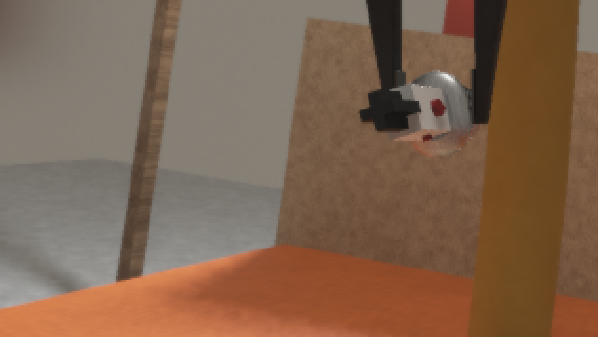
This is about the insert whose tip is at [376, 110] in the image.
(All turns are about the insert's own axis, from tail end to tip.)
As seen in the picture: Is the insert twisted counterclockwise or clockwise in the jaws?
counterclockwise
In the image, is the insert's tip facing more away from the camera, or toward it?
toward
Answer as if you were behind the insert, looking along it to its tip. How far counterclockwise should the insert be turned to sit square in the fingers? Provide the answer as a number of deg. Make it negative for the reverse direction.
+15
